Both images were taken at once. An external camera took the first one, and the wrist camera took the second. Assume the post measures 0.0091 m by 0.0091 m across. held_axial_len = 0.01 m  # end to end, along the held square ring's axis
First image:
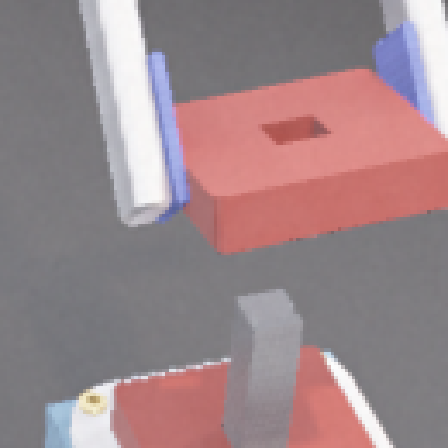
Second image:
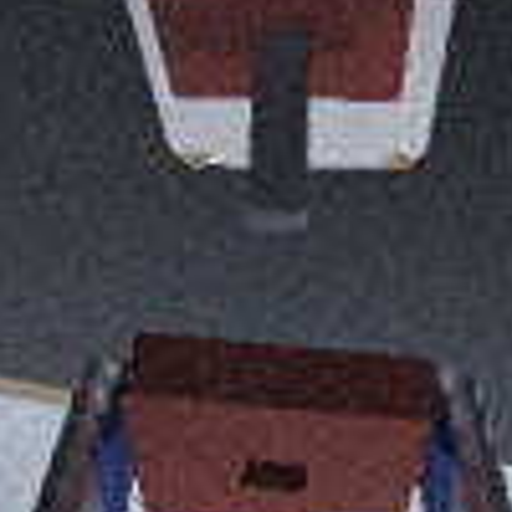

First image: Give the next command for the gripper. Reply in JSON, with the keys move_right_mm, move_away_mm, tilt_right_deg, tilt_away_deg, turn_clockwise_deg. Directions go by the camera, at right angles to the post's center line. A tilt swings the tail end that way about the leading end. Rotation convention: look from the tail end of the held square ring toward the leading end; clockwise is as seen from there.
{"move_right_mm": -2.6, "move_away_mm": 3.0, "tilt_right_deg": 10, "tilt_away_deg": -14, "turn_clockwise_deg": -3}

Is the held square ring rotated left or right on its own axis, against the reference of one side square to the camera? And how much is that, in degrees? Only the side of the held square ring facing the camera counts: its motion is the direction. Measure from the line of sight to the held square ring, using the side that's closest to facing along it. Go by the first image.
18 degrees right

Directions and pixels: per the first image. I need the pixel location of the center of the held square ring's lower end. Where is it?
(299, 185)

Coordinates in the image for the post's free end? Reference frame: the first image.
(269, 306)

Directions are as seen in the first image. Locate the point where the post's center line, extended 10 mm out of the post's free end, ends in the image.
(275, 261)

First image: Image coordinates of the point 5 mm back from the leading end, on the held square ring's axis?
(297, 157)

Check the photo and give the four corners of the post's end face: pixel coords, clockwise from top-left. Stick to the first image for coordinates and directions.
(242, 296), (281, 289), (297, 315), (257, 323)

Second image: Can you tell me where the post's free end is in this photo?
(277, 222)

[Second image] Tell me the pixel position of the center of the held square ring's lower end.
(280, 415)

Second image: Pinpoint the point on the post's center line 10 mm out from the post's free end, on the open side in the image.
(275, 284)

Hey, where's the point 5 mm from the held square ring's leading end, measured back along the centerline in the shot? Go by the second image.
(276, 445)

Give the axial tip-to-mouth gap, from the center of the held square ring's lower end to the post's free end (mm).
29.4

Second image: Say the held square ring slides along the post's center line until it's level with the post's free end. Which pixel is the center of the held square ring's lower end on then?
(284, 230)

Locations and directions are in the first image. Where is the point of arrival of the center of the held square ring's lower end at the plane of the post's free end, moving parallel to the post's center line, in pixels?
(283, 318)

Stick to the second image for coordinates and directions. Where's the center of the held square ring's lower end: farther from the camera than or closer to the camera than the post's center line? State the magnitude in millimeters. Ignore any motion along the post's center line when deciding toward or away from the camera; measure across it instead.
3.7 mm farther

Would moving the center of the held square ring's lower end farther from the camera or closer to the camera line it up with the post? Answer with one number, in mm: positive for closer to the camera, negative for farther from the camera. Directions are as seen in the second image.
+3.7

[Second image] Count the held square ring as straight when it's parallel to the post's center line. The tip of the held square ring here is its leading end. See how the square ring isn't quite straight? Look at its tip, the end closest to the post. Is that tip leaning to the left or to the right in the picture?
Right

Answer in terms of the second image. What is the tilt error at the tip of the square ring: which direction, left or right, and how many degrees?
Right, 4°

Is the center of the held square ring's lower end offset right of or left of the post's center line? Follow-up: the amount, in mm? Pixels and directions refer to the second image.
1.2 mm right
